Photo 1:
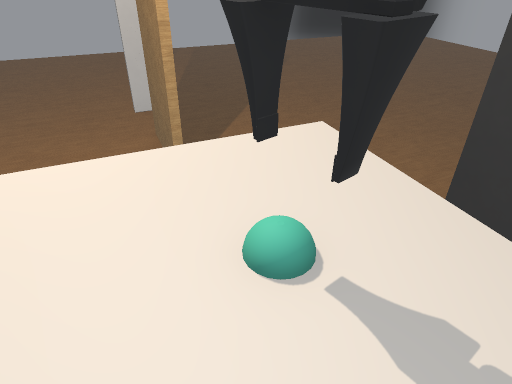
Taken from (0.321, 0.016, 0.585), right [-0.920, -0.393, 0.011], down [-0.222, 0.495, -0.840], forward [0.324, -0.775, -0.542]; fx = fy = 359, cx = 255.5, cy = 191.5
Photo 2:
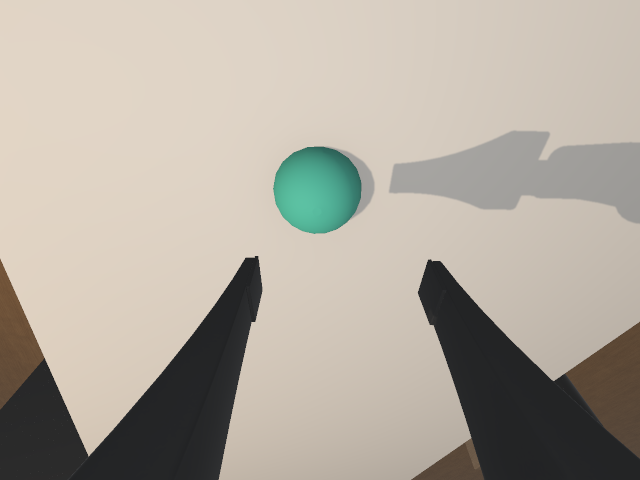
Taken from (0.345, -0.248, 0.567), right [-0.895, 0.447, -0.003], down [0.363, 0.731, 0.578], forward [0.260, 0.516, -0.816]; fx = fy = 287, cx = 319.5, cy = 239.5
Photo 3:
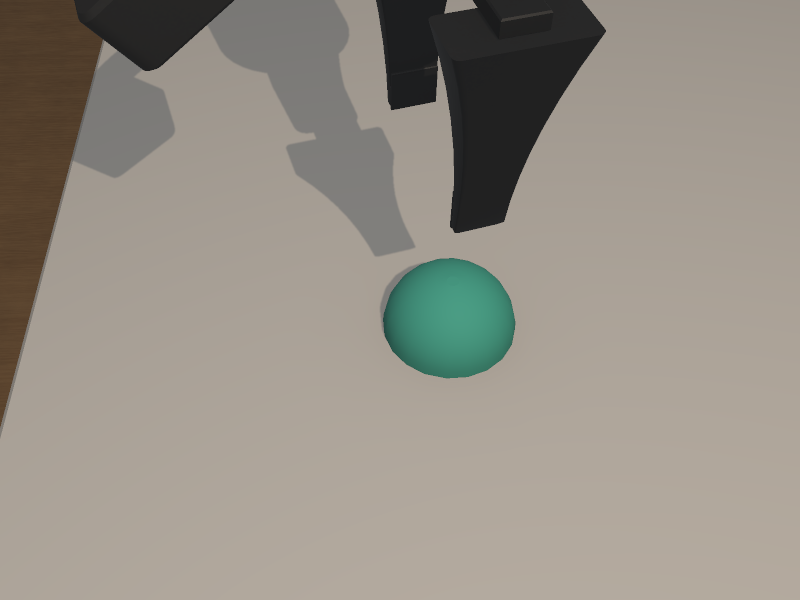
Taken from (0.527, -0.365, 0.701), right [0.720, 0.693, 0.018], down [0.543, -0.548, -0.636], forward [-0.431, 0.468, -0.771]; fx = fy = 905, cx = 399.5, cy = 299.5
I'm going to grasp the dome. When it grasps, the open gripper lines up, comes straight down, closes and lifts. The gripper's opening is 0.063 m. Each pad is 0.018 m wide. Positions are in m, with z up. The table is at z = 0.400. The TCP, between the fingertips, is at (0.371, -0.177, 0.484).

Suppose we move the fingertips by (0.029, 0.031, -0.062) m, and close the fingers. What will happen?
The fingers miss it, and close on air.
